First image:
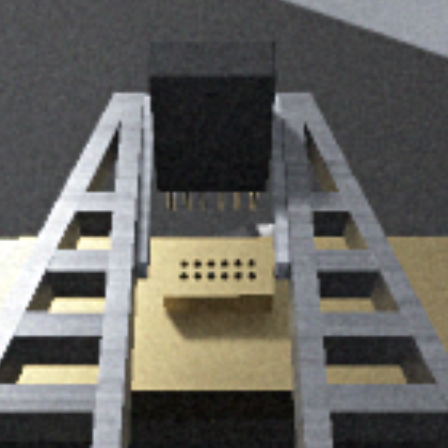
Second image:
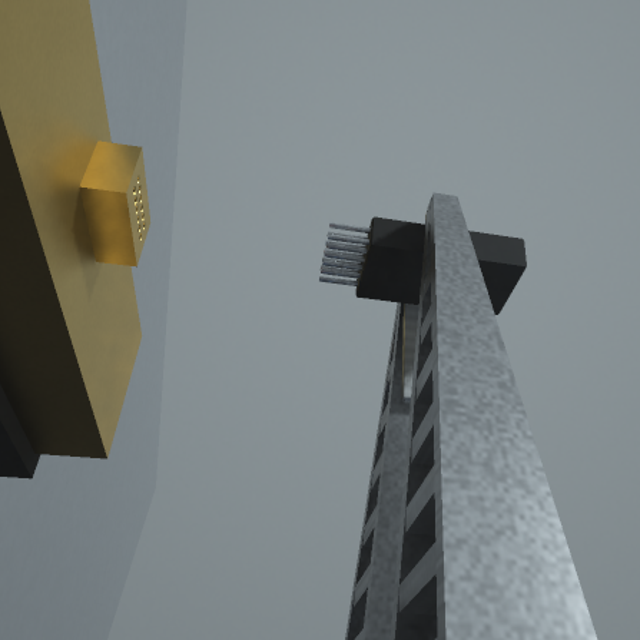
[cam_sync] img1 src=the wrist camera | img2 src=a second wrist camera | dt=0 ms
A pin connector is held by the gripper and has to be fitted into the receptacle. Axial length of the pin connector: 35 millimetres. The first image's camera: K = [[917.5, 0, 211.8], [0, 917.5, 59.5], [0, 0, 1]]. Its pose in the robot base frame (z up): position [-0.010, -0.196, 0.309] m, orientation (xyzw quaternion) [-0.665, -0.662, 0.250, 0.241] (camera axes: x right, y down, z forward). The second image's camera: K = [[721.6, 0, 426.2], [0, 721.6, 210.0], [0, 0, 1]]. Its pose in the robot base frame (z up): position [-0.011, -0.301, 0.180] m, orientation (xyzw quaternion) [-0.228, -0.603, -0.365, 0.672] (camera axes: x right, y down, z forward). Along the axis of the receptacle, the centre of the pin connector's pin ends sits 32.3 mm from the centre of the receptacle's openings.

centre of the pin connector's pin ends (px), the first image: (212, 200)
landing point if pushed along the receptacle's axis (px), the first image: (214, 294)
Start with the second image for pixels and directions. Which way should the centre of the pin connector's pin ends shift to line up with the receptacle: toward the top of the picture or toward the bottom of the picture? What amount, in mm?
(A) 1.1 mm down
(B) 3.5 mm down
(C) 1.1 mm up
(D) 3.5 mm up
D
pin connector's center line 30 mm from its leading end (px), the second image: (487, 275)
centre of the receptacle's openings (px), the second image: (139, 209)
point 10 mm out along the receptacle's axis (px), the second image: (199, 216)
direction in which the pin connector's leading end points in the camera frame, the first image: [0.00, 0.64, 0.76]
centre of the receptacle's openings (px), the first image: (217, 270)
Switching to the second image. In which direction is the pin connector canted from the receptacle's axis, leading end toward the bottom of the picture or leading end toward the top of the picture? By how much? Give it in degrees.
up, 1°
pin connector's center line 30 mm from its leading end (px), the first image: (212, 80)
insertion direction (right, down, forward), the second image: [-0.98, -0.13, -0.17]
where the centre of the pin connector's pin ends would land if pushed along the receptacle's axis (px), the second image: (132, 229)
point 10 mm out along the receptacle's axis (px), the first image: (217, 243)
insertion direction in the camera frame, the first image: [0.01, 0.65, 0.76]
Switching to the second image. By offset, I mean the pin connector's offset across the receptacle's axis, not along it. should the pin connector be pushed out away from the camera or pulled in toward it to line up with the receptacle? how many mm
pushed out away from the camera, 3.5 mm
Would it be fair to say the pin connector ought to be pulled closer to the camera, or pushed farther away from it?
pushed
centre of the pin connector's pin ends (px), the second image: (324, 252)
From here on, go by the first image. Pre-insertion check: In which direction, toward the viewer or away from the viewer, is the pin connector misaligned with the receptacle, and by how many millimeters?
Toward the viewer, 4.9 mm
